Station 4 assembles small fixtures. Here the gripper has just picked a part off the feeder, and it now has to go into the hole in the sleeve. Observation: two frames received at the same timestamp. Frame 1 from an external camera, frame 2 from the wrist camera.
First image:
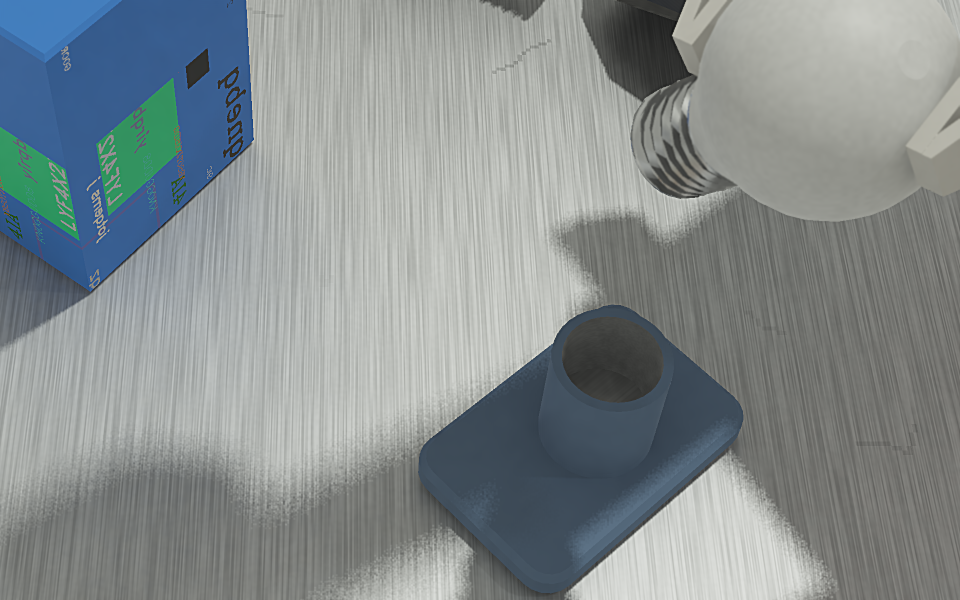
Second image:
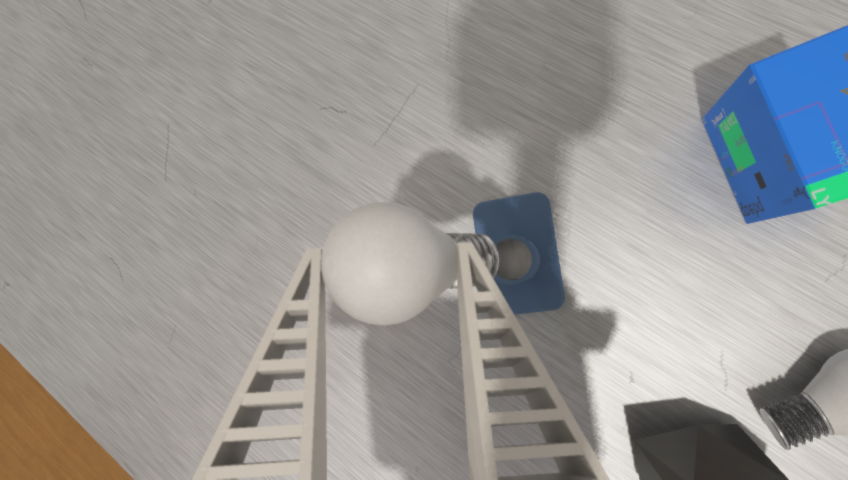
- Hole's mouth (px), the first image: (612, 358)
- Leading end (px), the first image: (678, 143)
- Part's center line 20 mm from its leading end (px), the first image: (790, 103)
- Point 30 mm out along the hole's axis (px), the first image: (650, 208)
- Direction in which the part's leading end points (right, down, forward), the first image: [-0.41, 0.10, 0.91]
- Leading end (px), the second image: (480, 259)
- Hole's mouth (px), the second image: (510, 259)
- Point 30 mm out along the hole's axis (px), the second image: (494, 259)
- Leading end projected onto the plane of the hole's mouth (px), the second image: (506, 260)
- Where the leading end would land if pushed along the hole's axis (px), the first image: (620, 365)
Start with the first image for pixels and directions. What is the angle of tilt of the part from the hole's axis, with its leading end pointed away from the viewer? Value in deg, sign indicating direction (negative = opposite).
22
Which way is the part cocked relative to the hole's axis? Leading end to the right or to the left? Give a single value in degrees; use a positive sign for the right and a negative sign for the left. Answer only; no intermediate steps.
-27
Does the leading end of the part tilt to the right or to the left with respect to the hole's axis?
Left
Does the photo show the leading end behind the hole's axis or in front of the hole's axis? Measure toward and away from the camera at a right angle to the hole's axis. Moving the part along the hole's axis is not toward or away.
In front
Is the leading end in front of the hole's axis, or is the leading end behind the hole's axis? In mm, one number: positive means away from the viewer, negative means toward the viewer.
-1
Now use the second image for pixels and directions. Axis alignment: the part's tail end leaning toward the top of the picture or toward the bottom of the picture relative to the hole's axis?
Down
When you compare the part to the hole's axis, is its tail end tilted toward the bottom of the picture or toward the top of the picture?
Down
